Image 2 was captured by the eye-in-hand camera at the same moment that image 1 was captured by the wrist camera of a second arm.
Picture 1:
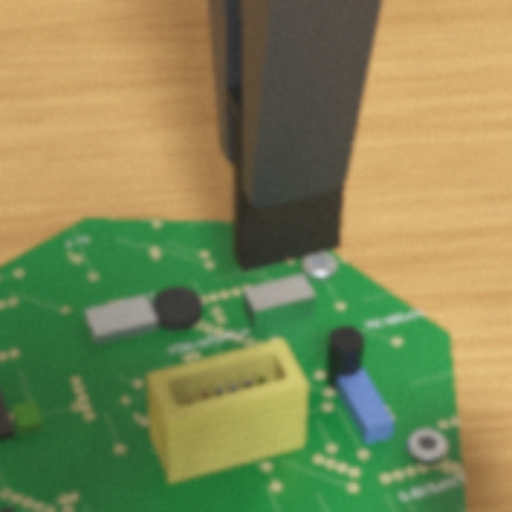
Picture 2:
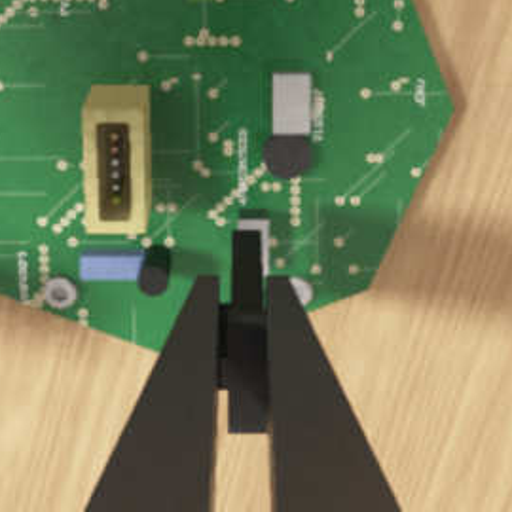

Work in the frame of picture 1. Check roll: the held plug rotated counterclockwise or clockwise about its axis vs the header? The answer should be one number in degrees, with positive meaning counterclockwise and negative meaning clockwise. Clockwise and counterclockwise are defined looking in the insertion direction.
0
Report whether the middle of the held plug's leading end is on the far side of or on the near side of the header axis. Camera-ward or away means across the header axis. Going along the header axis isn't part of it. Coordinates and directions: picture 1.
far side
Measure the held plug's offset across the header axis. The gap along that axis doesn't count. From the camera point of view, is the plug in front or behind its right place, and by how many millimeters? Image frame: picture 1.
Behind, 24.1 mm
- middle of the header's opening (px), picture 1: [226, 379]
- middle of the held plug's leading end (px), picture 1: [286, 252]
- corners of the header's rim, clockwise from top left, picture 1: [164, 380], [274, 351], [288, 378], [176, 407]
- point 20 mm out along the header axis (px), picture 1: [226, 268]
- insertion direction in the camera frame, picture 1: [0.05, 0.70, 0.71]
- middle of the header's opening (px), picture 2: [114, 172]
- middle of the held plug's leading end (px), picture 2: [246, 275]
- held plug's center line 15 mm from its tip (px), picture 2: [247, 322]
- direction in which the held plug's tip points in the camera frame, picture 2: [0.00, -0.24, 0.97]
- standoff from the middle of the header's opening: 0.8 mm
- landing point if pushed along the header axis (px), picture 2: [246, 272]
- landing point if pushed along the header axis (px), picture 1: [286, 256]
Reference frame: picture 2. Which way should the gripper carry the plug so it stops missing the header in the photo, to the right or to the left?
It should carry it to the left.
